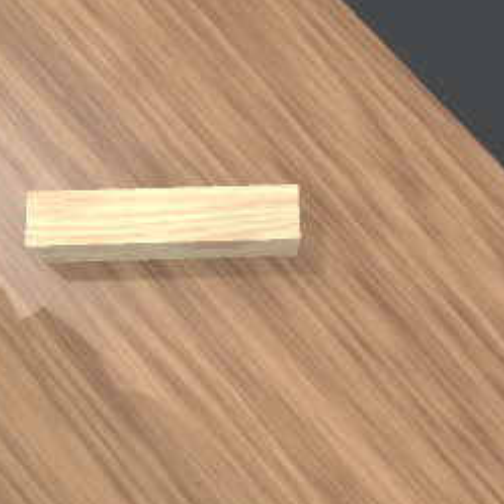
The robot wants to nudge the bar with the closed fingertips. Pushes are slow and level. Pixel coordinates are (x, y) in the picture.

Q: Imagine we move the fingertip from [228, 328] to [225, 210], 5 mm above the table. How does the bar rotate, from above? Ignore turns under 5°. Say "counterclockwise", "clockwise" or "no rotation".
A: counterclockwise
